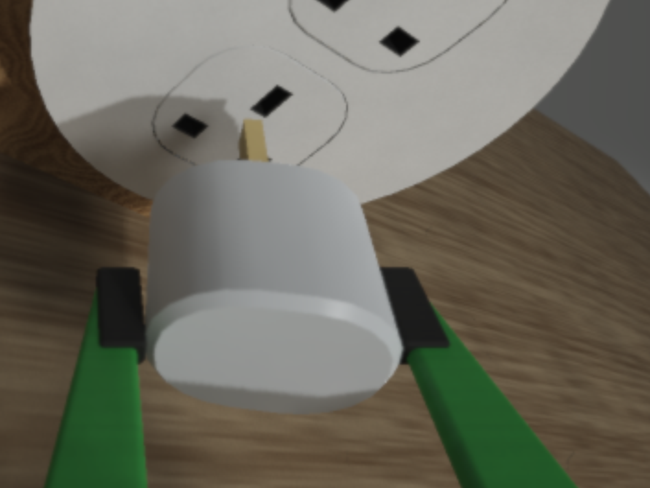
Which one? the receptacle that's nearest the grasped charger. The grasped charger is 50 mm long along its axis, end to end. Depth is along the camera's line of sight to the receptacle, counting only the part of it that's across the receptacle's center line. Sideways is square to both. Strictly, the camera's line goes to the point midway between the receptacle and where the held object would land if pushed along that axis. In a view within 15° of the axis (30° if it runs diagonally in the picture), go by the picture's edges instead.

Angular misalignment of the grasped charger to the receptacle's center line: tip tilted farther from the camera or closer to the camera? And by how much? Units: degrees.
farther, 4°
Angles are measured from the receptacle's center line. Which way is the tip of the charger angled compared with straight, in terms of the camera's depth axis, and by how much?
Away from the camera, 4°
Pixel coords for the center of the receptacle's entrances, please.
(249, 120)
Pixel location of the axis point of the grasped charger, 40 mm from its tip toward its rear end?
(262, 311)
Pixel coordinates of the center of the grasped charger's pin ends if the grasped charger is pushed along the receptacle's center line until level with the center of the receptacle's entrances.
(235, 123)
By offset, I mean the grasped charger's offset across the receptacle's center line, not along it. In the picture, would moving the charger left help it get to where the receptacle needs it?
No
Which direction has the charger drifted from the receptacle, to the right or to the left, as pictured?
It has drifted to the left.
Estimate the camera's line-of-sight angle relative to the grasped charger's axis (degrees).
46°
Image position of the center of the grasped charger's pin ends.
(244, 154)
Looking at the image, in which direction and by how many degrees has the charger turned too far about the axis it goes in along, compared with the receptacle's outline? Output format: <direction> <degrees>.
counterclockwise 34
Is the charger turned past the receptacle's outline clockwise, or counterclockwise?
counterclockwise
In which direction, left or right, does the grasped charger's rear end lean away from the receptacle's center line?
left
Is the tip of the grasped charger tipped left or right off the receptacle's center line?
right
